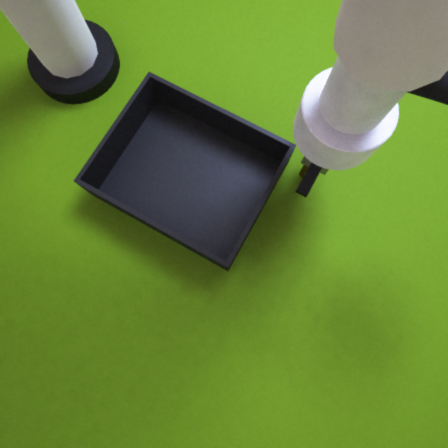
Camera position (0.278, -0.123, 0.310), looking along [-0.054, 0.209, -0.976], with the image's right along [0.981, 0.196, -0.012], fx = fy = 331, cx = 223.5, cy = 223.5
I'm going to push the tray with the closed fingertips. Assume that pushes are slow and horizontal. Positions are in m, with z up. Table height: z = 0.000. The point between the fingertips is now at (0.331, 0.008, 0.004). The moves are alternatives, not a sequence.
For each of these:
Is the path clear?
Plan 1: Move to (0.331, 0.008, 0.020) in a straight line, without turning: Yes.
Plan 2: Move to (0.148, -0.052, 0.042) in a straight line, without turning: No.
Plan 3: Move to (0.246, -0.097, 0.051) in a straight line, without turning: No.
